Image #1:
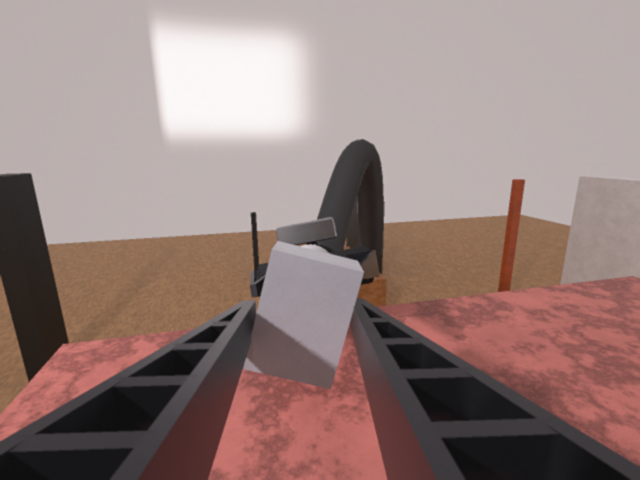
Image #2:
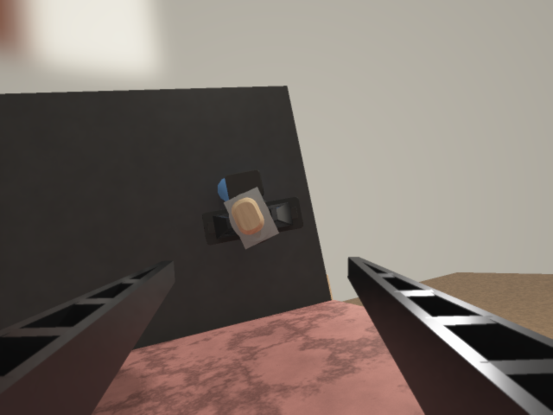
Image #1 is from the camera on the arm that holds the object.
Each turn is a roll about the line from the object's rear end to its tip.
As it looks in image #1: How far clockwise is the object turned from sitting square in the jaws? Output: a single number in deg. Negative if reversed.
15.0
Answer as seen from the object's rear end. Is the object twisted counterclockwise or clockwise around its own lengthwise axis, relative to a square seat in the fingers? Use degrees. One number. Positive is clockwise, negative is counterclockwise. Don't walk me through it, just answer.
15.0
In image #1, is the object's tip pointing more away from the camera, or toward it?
away
